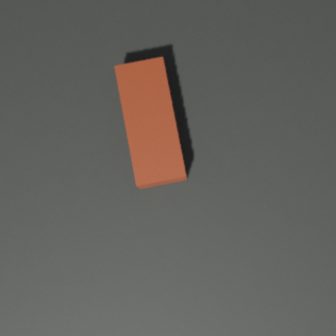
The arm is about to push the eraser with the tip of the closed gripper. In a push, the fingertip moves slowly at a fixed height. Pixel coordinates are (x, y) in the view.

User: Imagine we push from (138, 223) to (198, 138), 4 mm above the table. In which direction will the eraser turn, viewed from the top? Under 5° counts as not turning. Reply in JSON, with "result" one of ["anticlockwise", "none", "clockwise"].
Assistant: {"result": "anticlockwise"}
